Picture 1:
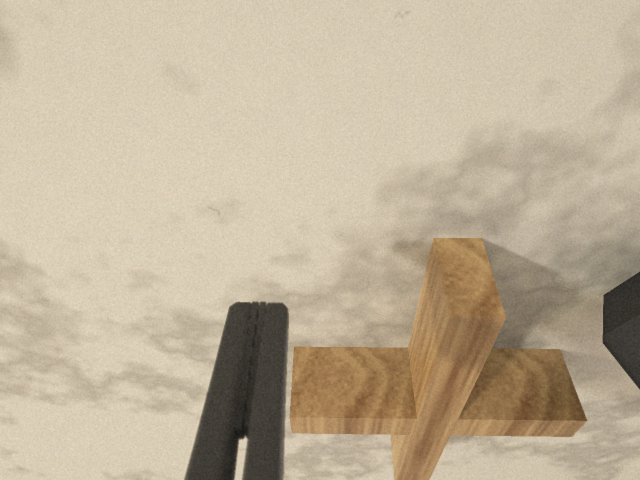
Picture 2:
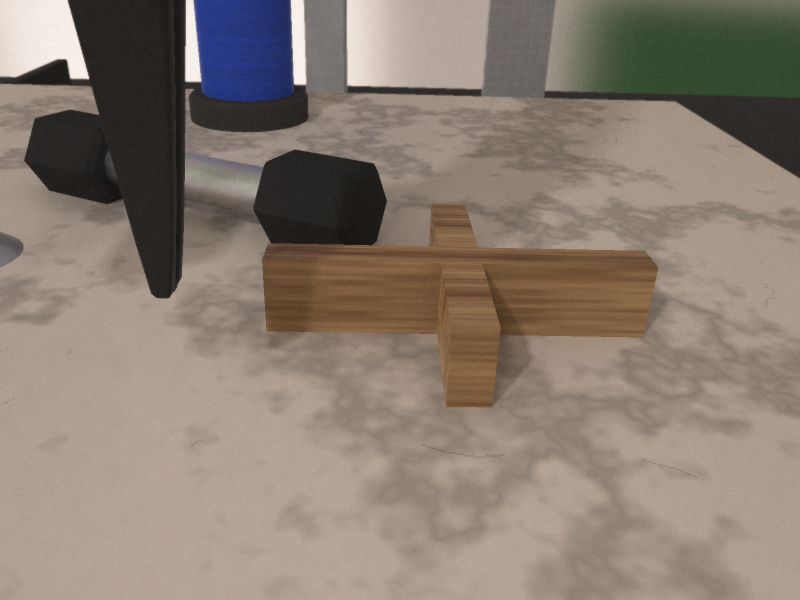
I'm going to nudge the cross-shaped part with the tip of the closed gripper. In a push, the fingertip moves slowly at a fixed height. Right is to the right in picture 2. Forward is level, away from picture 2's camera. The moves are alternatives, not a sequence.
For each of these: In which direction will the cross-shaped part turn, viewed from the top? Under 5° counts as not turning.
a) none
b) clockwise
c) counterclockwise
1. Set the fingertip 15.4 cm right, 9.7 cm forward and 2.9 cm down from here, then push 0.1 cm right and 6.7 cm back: b
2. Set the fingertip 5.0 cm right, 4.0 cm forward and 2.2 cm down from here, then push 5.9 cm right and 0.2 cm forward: c
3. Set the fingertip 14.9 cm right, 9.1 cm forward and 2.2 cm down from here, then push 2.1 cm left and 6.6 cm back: b
